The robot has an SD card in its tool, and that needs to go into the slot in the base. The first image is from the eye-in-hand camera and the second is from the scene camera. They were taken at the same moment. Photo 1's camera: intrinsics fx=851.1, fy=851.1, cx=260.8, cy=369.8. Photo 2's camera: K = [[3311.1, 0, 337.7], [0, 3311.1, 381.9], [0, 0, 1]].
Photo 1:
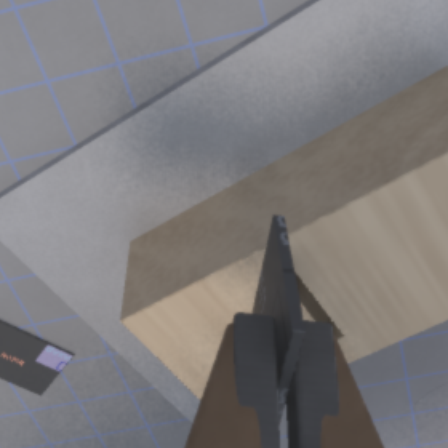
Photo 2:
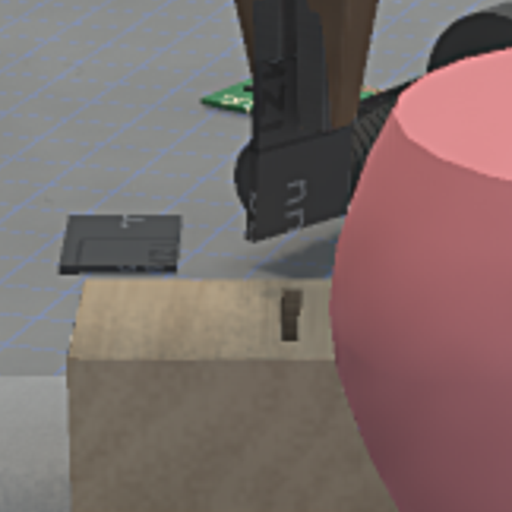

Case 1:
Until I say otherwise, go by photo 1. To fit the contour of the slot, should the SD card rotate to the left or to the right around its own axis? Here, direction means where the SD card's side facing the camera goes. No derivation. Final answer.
left
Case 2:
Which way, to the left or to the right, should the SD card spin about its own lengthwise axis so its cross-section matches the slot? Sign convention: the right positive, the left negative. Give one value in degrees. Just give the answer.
-42
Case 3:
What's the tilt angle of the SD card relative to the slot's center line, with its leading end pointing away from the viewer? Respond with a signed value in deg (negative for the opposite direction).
1
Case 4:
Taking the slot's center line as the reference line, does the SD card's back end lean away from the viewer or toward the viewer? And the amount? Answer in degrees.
1° toward
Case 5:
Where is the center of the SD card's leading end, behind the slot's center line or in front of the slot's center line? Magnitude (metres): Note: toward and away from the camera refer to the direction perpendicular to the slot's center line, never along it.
0.0177 m in front
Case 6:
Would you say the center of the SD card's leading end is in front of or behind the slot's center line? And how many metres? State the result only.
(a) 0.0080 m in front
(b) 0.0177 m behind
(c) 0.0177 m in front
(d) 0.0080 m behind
c
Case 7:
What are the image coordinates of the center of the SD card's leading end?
[266, 268]
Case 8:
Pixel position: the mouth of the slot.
[309, 303]
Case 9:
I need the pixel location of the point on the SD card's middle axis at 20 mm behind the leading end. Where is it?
[276, 338]
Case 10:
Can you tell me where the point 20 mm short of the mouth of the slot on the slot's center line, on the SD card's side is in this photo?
[317, 371]
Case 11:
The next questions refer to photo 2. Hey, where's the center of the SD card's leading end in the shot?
[296, 227]
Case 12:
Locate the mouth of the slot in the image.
[290, 314]
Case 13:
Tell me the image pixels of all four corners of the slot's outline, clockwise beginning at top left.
[282, 289], [300, 289], [298, 341], [279, 341]
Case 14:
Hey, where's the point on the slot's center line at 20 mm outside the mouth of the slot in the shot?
[289, 203]
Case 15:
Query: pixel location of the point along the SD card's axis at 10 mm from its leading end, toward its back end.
[299, 173]
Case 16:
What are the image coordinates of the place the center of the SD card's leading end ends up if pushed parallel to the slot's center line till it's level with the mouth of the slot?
[297, 276]
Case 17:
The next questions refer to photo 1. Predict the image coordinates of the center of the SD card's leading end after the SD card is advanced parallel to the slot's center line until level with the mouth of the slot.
[265, 239]
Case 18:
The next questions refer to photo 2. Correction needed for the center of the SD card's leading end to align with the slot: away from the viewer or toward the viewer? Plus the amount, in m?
0.0194 m toward
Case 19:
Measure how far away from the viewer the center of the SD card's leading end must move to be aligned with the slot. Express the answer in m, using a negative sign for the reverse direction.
-0.0194
